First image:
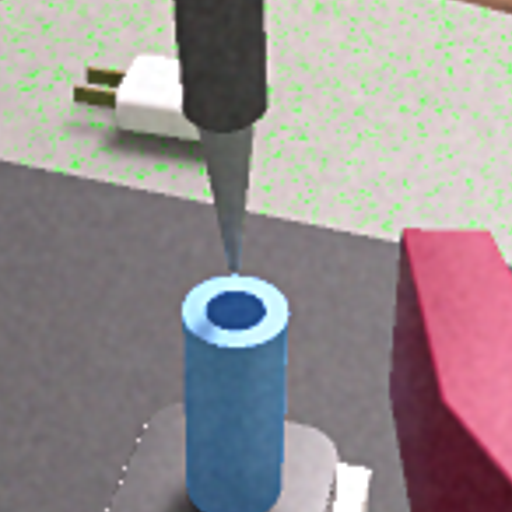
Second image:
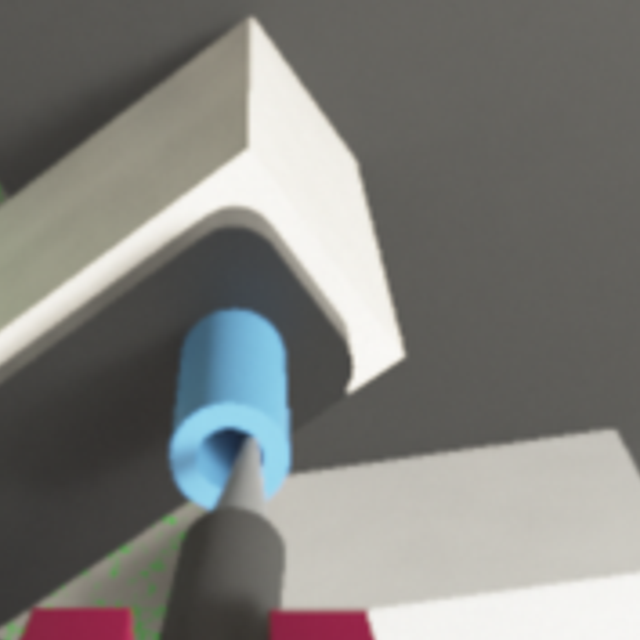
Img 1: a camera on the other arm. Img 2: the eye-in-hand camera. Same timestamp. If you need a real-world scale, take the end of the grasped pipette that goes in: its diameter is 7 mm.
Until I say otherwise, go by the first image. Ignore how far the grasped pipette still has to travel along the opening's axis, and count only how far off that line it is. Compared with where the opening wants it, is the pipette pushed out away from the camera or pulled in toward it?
Pushed out
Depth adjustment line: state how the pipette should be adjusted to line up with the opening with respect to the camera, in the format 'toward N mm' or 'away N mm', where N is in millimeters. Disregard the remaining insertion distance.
toward 4.2 mm
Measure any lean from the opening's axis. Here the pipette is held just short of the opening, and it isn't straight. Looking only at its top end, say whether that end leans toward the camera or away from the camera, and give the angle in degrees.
Toward the camera, 3°
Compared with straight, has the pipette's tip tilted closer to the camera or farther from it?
Farther from the camera.
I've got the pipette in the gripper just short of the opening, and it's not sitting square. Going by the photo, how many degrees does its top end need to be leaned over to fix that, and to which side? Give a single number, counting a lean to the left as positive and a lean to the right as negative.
-3°
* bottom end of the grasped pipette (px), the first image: (234, 267)
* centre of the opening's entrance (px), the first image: (235, 310)
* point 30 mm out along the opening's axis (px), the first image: (237, 106)
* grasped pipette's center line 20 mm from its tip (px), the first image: (226, 140)
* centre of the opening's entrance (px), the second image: (229, 458)
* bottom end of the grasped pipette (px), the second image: (251, 442)
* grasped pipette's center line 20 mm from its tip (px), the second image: (237, 529)
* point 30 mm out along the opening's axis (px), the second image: (225, 592)
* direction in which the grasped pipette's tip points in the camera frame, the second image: [0.07, -0.45, 0.89]
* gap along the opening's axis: 3.3 mm
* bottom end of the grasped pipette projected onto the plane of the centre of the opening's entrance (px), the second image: (251, 430)
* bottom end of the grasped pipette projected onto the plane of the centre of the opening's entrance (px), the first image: (233, 288)
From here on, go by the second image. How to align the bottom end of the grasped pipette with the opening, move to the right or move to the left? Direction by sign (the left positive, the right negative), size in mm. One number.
2.4
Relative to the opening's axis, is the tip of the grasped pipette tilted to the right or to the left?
right
